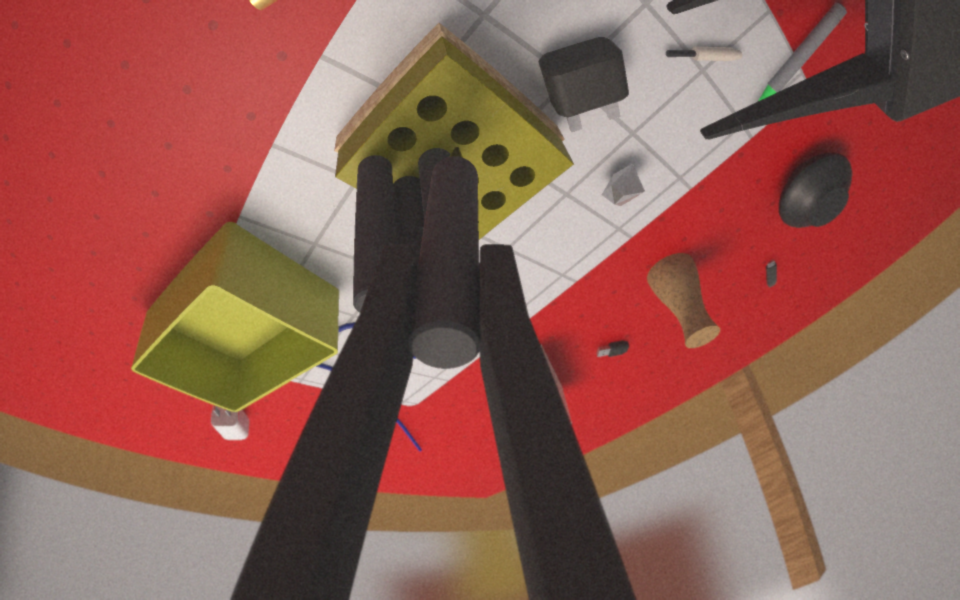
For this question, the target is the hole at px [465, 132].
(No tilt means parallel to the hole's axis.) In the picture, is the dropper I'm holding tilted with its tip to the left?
No
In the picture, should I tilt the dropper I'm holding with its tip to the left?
Yes
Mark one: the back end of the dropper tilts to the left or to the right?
left
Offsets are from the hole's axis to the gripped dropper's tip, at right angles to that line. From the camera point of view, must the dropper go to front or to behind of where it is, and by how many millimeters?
To behind, 9 mm
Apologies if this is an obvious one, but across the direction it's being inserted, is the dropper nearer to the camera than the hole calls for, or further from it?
nearer
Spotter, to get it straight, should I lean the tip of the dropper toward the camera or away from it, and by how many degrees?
Toward the camera, 11°
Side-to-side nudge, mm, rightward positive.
5 mm
